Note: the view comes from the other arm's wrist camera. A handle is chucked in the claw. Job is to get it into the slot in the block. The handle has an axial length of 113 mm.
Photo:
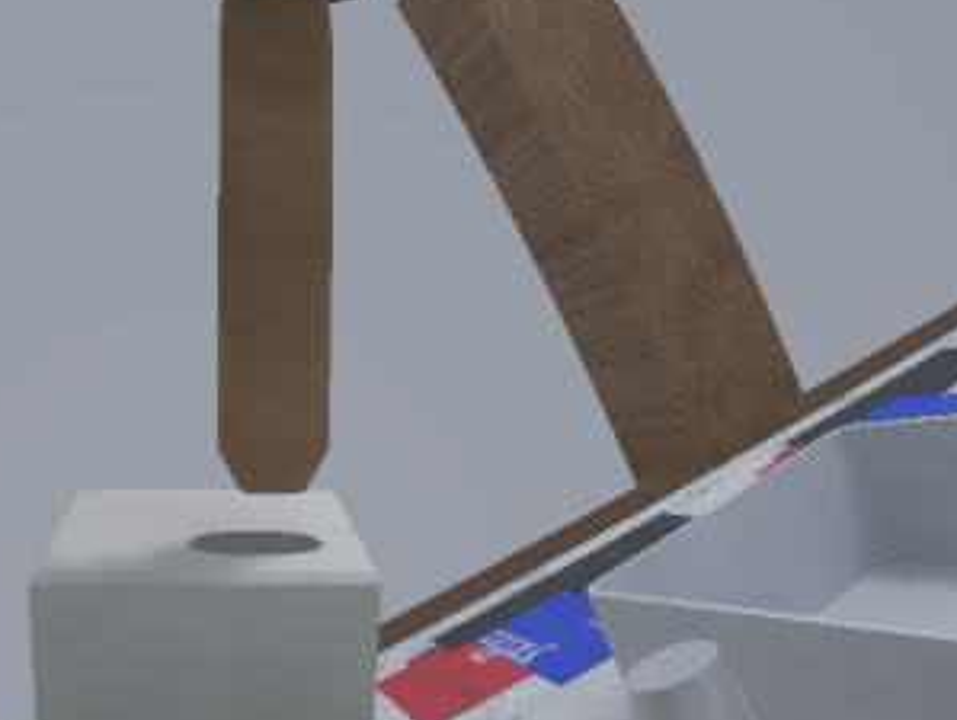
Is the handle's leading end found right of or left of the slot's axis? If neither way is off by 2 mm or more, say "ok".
ok

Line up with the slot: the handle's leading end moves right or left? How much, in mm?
left, 1.6 mm

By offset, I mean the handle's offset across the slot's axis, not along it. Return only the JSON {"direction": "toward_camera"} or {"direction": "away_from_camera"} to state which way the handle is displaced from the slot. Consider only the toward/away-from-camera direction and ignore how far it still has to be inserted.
{"direction": "away_from_camera"}

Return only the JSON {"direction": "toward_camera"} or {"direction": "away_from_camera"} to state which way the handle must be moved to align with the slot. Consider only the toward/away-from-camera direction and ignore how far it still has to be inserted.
{"direction": "toward_camera"}

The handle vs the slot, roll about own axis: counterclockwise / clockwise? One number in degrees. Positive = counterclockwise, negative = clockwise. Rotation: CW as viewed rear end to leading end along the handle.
10
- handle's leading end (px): (272, 490)
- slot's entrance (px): (255, 542)
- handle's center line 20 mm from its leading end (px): (275, 282)
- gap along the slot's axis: 4.2 mm
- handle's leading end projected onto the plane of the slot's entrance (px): (272, 532)
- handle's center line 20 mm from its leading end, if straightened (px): (275, 282)
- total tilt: 2°
